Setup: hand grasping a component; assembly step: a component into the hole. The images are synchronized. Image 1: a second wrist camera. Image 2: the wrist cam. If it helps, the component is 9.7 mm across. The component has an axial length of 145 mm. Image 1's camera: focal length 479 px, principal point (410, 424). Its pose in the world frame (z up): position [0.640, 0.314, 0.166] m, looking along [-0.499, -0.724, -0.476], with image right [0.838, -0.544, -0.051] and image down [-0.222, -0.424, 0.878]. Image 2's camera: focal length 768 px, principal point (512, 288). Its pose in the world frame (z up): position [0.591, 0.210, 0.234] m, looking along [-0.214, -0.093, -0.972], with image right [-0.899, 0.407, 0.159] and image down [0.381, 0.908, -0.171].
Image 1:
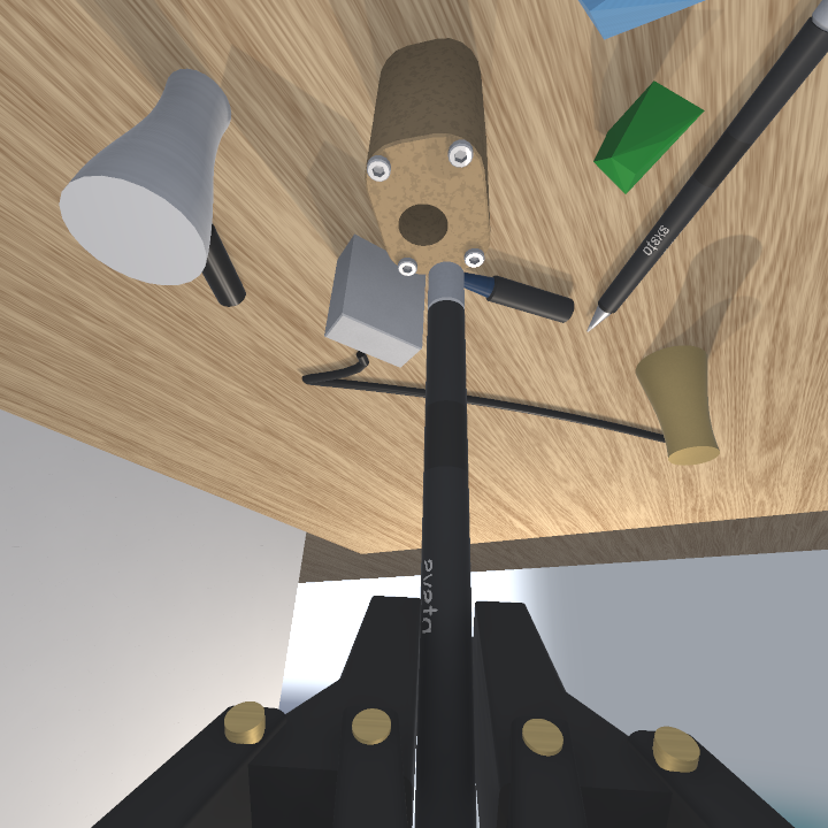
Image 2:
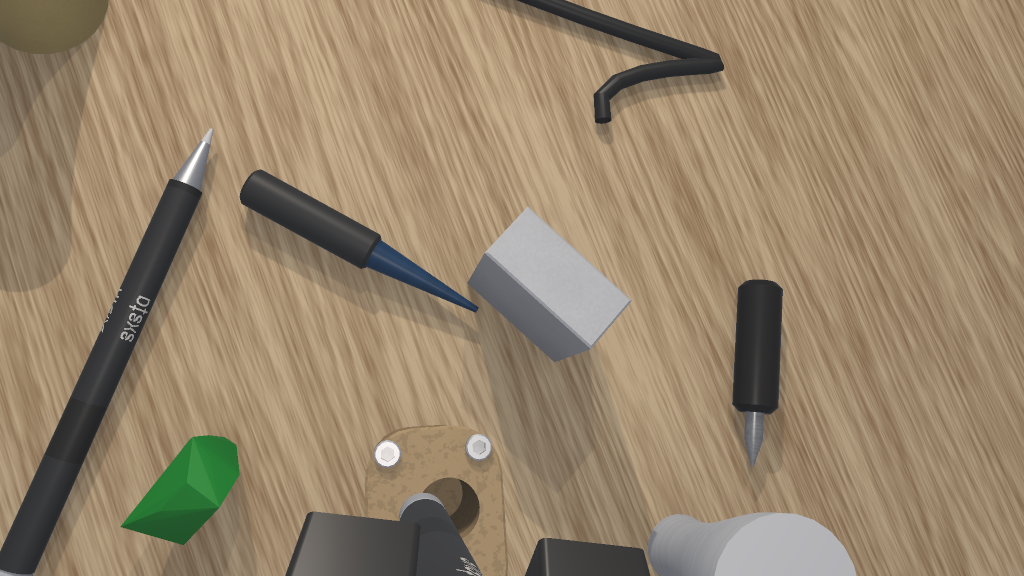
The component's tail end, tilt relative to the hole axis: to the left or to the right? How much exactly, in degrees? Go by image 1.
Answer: right, 0.8°
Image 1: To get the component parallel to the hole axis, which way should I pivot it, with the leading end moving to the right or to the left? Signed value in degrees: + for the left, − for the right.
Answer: -0.8
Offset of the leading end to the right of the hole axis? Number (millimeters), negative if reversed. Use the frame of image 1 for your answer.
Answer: +7.0
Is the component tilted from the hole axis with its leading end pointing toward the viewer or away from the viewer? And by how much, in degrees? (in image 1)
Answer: 0.0°
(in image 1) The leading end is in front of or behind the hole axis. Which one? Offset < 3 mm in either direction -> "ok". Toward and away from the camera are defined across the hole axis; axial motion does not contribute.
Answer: ok
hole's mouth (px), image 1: (423, 225)
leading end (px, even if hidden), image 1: (446, 272)
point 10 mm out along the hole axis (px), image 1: (421, 249)
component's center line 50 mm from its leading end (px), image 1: (446, 434)
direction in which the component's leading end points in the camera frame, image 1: [0.04, -0.88, 0.48]
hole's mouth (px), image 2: (448, 509)
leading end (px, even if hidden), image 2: (422, 516)
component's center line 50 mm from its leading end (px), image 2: (433, 556)
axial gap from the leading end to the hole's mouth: 18.8 mm
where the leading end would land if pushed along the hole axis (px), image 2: (418, 506)
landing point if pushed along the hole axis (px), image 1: (447, 226)
